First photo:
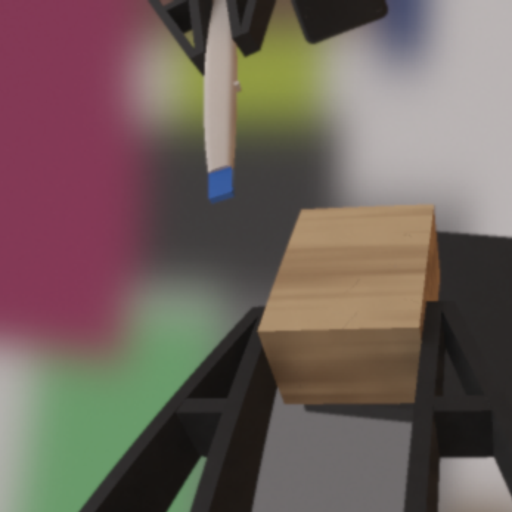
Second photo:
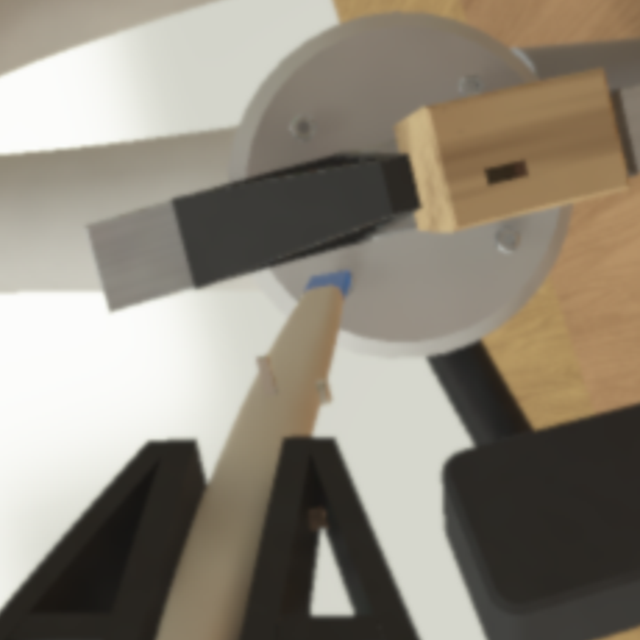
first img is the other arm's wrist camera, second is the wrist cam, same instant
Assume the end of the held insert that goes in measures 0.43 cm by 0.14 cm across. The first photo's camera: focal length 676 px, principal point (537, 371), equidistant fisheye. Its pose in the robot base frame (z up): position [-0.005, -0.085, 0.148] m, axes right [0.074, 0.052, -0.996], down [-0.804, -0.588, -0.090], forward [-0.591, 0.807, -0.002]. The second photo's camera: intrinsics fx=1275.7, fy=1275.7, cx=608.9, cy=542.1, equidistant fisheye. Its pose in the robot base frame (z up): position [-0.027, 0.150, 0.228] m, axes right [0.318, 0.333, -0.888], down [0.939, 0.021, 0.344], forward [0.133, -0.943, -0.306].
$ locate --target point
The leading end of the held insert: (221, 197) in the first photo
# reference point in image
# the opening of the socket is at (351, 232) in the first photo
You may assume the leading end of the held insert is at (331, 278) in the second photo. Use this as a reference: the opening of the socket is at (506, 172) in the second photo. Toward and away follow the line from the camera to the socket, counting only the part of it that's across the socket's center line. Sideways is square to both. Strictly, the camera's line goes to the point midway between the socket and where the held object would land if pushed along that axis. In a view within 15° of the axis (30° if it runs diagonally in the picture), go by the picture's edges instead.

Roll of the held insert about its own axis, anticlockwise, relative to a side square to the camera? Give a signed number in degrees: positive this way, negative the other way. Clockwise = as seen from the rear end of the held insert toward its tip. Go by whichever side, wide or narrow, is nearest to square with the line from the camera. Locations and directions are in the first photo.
-18
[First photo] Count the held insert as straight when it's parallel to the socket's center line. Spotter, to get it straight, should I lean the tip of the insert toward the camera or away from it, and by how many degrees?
Toward the camera, 4°
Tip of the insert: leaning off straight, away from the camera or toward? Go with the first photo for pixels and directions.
Away
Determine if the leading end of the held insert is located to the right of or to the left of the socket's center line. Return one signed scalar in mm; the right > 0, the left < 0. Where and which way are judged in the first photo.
-22.7
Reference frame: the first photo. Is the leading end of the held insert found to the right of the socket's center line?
No
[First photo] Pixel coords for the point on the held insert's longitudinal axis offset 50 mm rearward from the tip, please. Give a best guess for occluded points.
(221, 42)
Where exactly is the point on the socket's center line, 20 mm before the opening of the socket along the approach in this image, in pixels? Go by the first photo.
(368, 170)
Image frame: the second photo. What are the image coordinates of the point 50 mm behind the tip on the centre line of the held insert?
(243, 509)
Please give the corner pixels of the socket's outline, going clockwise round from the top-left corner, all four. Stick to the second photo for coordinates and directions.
(484, 169), (525, 159), (528, 175), (487, 185)
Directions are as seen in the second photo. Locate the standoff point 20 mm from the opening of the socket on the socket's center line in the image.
(548, 164)
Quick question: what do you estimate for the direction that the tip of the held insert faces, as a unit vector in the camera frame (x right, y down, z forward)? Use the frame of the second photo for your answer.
[-0.06, -0.53, 0.85]
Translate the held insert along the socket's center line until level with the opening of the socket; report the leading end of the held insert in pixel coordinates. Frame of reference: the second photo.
(329, 277)
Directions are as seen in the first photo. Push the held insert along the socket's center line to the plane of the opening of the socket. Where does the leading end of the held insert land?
(216, 207)
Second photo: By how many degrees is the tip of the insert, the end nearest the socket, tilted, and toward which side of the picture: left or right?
12° to the right
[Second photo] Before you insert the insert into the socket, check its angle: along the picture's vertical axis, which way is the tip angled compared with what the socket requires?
Up
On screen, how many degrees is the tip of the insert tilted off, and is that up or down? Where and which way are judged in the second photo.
17°, up
